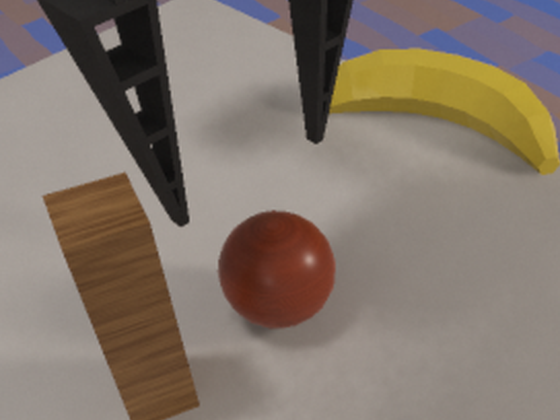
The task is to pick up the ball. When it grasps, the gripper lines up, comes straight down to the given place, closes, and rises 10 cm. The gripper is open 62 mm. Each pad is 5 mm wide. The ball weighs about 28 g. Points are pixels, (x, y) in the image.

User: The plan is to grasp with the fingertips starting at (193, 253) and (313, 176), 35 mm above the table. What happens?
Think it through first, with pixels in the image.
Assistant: Way in: clear.
The fingers overlap it by 3 mm from their tips.
They only catch its edge, so the first finger pushes it aside.
Answer: A finger catches its edge, and pushes it aside.
